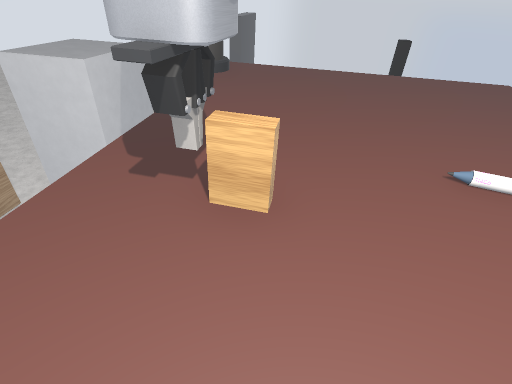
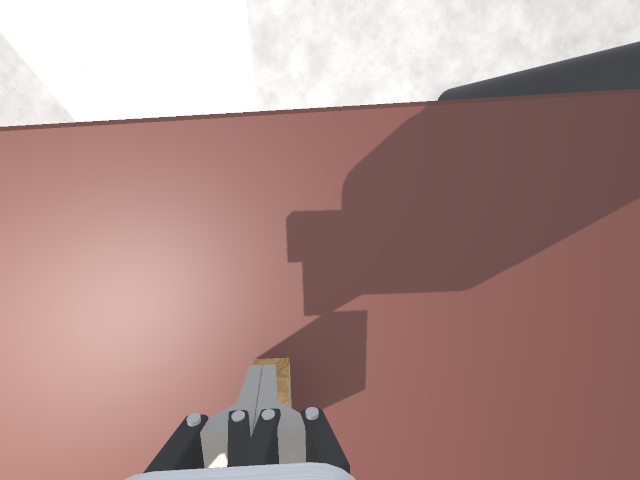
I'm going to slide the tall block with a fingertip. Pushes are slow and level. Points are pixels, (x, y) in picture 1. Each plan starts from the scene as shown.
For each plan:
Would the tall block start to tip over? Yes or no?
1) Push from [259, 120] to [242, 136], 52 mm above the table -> Yes
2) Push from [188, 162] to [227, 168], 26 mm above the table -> No
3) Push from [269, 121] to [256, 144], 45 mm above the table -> Yes
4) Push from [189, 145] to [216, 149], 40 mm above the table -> No
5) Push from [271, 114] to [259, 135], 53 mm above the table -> Yes
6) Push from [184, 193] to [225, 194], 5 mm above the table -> No
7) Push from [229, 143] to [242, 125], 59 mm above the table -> Yes
